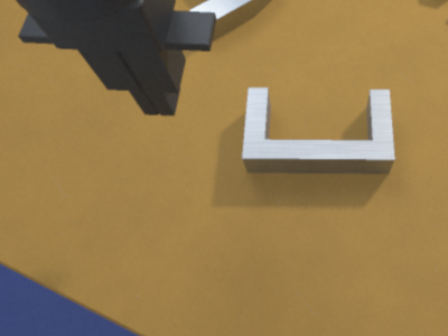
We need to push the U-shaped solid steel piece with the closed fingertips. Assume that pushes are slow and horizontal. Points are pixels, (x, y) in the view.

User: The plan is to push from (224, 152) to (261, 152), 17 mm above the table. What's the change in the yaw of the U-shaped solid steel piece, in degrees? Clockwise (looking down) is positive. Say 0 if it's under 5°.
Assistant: 0
